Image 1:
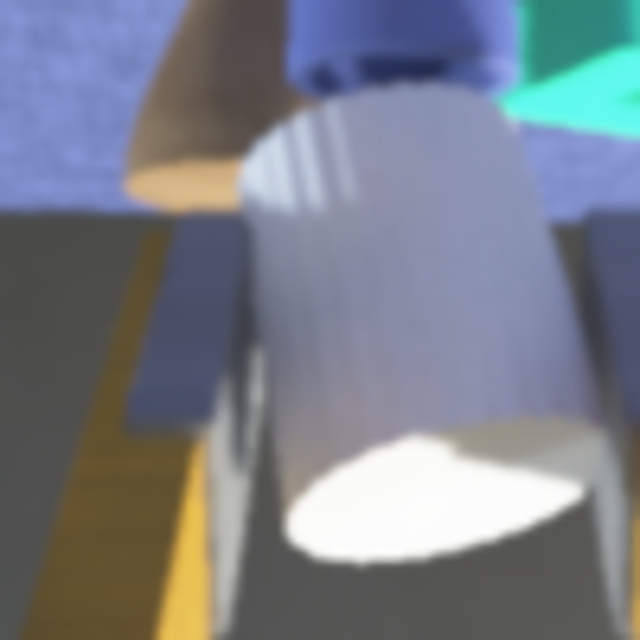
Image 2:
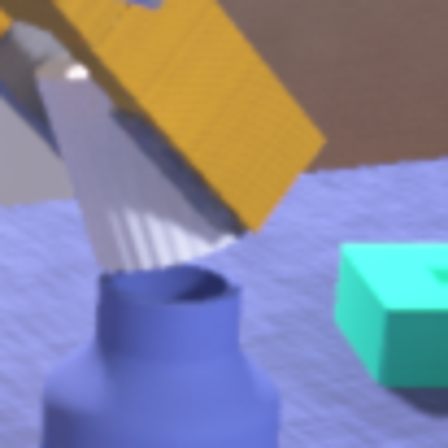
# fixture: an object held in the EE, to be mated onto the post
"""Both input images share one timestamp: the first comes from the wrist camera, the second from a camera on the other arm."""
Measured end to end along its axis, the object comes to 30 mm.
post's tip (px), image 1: (403, 81)
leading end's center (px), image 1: (380, 166)
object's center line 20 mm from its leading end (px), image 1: (426, 368)
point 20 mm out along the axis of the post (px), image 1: (403, 293)
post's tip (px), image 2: (170, 280)
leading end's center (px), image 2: (181, 234)
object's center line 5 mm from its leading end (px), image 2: (171, 204)
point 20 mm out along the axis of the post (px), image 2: (179, 156)
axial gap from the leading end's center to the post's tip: 8.4 mm
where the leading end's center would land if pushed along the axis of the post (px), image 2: (177, 285)
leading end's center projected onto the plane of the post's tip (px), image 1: (380, 80)
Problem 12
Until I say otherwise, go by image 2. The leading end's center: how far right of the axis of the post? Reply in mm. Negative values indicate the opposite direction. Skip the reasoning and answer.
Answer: +1.1
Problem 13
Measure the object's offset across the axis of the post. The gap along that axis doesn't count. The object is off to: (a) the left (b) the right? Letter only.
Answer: b
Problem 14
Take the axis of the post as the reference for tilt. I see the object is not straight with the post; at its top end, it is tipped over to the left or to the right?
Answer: It is tipped to the left.
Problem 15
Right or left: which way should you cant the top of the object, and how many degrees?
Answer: Right, 20 degrees
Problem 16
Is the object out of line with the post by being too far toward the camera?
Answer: Yes
